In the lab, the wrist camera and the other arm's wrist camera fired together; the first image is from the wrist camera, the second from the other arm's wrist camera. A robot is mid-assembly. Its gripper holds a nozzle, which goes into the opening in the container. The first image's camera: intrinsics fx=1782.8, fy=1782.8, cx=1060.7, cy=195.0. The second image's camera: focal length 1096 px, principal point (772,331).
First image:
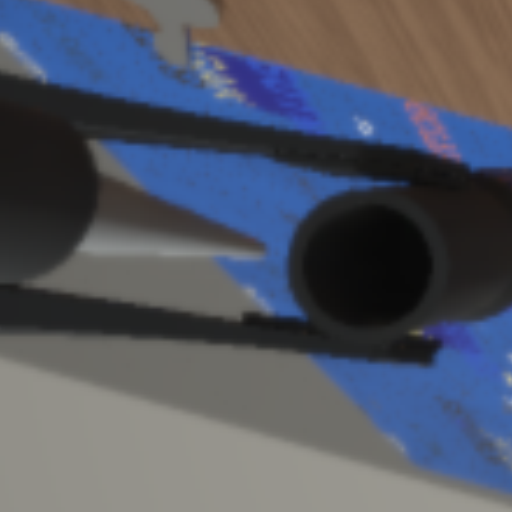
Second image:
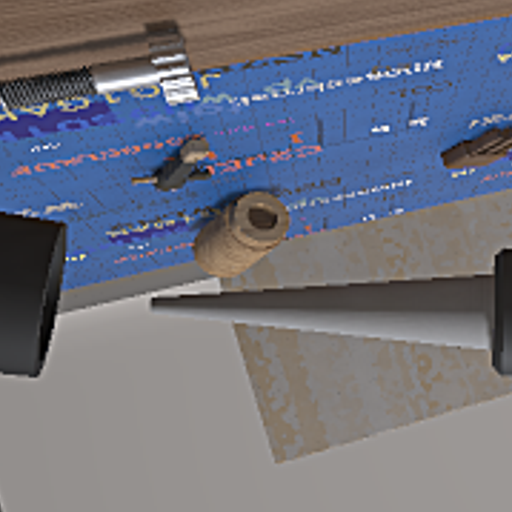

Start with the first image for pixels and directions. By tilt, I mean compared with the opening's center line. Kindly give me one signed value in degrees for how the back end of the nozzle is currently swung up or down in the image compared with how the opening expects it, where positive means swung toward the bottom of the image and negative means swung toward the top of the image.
-12°

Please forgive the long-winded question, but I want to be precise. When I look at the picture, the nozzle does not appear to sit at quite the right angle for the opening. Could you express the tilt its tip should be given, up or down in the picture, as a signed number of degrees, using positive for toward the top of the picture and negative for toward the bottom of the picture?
+12°

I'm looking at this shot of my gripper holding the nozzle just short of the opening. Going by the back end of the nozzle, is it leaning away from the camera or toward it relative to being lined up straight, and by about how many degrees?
Away from the camera, 10°

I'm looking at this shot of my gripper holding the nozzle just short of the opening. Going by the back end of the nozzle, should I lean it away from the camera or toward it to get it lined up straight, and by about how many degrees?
Toward the camera, 10°

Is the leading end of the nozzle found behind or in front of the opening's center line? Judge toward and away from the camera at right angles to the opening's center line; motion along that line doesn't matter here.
Behind

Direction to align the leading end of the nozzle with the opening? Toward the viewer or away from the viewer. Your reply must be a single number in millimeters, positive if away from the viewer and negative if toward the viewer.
-8
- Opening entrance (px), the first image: (367,266)
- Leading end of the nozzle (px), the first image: (259,249)
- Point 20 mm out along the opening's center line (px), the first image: (311,277)
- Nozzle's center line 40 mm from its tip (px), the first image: (9,194)
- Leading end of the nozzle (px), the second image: (152,305)
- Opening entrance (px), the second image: (51,299)
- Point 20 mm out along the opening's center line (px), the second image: (238,326)
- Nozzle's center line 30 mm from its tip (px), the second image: (424,310)
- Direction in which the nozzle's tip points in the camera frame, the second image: [-0.97, -0.02, -0.26]
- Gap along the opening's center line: 10 mm
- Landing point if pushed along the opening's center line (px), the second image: (45,289)
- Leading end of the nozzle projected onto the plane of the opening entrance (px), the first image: (292,244)

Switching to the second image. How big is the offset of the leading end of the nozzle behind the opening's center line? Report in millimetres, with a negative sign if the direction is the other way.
-9

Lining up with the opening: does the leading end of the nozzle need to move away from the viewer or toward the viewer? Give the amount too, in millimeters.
Away, 9 mm

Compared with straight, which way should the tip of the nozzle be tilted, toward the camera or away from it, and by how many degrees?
Toward the camera, 13°

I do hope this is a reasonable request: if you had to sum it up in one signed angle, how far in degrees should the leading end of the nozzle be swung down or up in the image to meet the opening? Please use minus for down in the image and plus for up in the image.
+8°

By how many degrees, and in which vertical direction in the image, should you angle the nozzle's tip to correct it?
8° up
